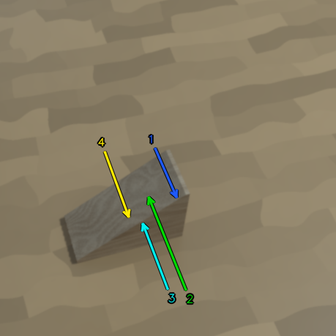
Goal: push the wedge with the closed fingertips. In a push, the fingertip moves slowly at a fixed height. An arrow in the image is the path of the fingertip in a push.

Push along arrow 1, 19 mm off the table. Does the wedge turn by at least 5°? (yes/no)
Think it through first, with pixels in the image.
The push goes from [155, 148] to [176, 196].
In the image, it goes mostly down.
The center of mass is at [138, 209]. Projected to the push's height, it's at [138, 204].
The push's line passes right of the center of mass.
Pushing down, right of the center of mass, turns it clockwise.
Answer: yes
